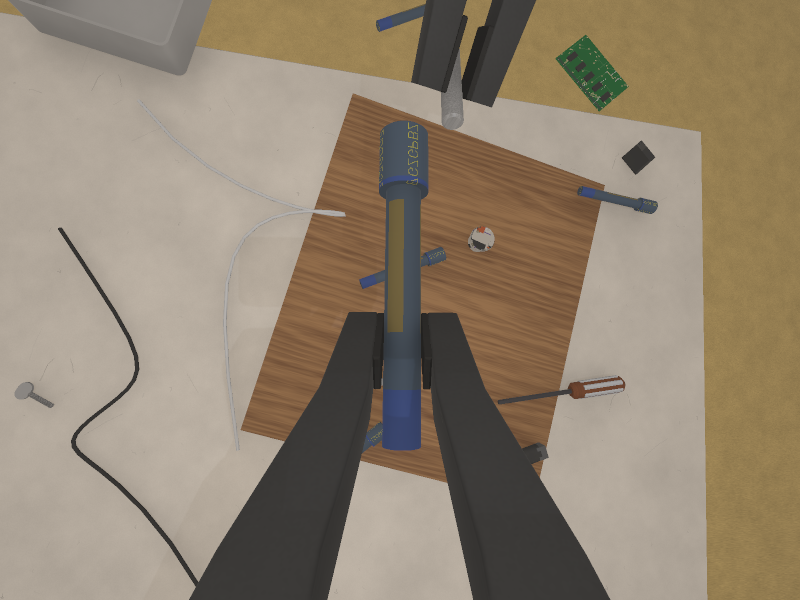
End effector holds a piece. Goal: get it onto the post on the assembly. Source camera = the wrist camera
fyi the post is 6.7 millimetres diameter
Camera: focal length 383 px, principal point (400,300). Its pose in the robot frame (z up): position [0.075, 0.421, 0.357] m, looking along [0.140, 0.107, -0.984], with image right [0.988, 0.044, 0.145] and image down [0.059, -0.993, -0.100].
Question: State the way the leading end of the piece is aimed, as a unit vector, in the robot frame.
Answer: [-0.02, 1.00, -0.07]
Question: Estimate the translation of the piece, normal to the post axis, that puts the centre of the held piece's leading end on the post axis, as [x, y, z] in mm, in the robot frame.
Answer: [15.7, -0.8, -3.5]
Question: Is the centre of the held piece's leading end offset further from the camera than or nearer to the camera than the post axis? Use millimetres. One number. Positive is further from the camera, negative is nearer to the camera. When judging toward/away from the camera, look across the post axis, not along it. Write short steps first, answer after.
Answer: Leading end at (404,135), post at (452,123)
Gap along the axis ≈ 10.0 mm
Pushed straight on, it lands at (404,107)
Its miss has a component of 18.7 px nearer to the camera
Scale that way ≈ 2.61 px/mm
Offset = 18.7 / 2.61 = 7.2 mm
Answer: -7.2
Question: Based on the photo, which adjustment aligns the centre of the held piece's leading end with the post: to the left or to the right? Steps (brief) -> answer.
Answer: Leading end at (404,135), post at (452,123)
Gap along the axis ≈ 10.0 mm
Pushed straight on, it lands at (404,107)
Its miss has a component of 48.2 px to the left
Scale that way ≈ 3.35 px/mm
Offset = 48.2 / 3.35 = 14.4 mm
Answer: right
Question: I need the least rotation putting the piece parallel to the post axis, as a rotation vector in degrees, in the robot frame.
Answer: [-9, 0, -1]
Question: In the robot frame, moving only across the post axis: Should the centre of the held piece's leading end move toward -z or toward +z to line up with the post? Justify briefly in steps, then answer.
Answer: Move to the right ≈ 14.4 mm, along [0.97, 0.05, 0.23]
Move further from the camera ≈ 7.2 mm, along [0.24, -0.22, -0.95]
z: 14.4 × 0.23 + 7.2 × -0.95 = -3.5 mm
Answer: -z
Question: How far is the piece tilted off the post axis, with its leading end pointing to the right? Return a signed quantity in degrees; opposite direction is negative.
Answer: +1
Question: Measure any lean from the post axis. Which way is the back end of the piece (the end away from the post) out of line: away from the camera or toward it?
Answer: Away from the camera
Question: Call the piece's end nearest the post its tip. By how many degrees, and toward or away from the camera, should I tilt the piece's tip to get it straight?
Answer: 9 degrees, away from the camera.
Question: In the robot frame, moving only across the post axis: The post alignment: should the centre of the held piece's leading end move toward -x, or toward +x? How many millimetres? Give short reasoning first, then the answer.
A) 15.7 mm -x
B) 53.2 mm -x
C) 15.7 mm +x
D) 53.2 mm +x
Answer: Move to the right ≈ 14.4 mm, along [0.97, 0.05, 0.23]
Move further from the camera ≈ 7.2 mm, along [0.24, -0.22, -0.95]
x: 14.4 × 0.97 + 7.2 × 0.24 = 15.7 mm
Answer: C
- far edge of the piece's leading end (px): (405,148)
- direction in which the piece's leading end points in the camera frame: [0.01, -0.98, 0.18]
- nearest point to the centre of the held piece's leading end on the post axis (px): (454,150)
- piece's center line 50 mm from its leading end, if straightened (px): (402,301)
